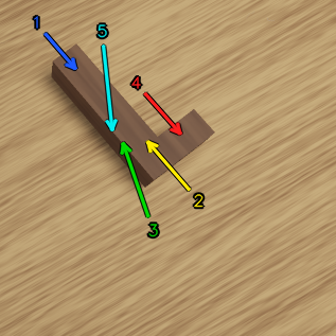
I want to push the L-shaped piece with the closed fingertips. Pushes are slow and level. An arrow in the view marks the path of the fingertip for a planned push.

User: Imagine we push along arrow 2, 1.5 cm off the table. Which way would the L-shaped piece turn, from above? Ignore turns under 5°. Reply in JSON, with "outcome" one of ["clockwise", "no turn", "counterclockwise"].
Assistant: {"outcome": "no turn"}
